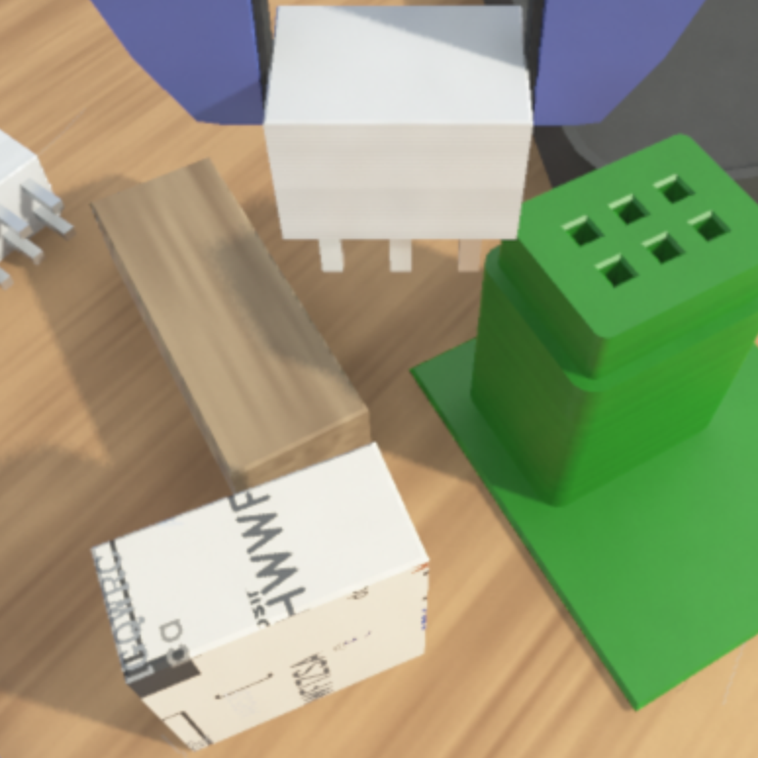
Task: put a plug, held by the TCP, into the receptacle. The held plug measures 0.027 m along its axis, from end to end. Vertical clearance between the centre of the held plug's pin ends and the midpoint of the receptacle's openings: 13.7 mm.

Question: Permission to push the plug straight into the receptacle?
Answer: No. Roll the plug 30 degrees counterclockwise, as seen from its upper end. Shift the plug 31.1 mm right and 19.3 mm away from the camera. Then push it straight in.

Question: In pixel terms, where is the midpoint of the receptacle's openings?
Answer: (646, 228)

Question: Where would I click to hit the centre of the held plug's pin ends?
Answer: (401, 236)

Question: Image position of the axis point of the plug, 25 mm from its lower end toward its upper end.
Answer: (398, 73)

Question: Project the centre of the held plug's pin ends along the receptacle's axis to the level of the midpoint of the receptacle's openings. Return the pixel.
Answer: (401, 302)

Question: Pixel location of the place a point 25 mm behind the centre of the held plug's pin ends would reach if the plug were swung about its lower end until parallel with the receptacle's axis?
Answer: (399, 73)
